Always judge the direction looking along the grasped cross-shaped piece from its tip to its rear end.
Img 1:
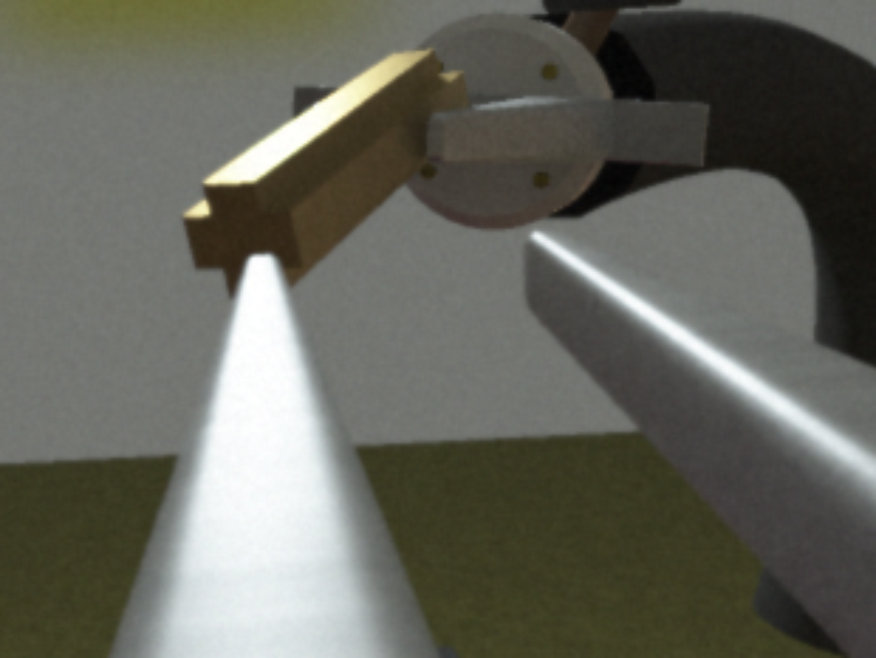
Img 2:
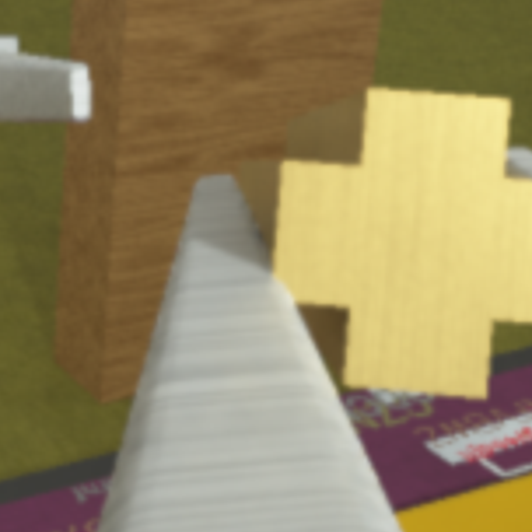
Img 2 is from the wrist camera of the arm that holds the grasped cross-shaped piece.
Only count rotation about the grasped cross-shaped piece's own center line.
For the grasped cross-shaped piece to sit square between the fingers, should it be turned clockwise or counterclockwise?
Clockwise
